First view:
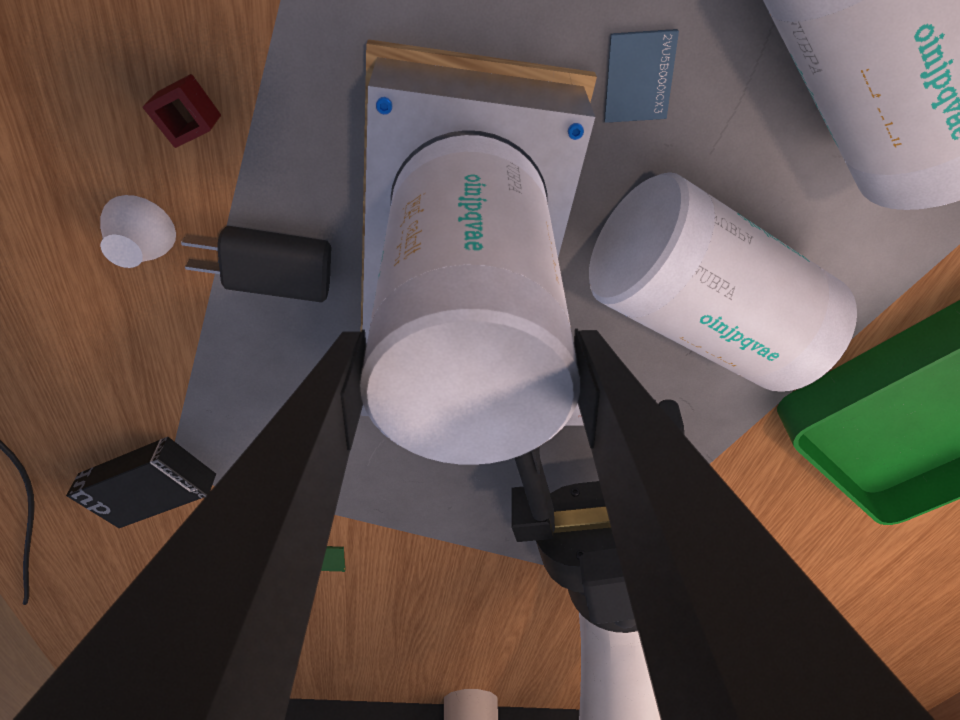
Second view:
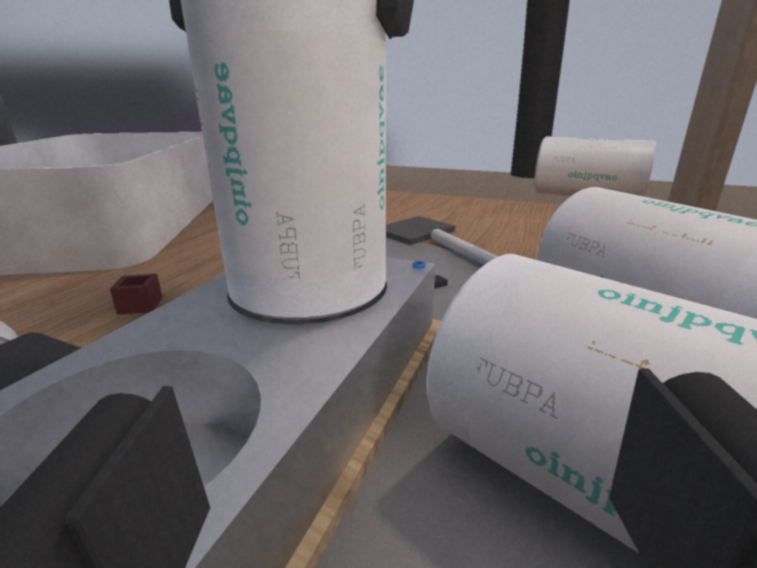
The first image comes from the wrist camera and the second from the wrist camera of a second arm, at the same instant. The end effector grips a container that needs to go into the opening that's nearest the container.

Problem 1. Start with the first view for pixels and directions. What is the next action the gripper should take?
It's lined up and straight, so slide it straight in.
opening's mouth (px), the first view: (469, 207)
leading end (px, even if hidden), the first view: (469, 207)
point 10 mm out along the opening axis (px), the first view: (469, 220)
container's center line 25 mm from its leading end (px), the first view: (469, 243)
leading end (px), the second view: (309, 285)
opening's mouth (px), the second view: (309, 285)
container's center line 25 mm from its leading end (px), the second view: (304, 220)
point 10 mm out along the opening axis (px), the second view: (307, 261)
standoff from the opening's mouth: 0.2 mm
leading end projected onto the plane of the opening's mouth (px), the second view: (309, 285)
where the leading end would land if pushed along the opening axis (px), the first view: (469, 207)
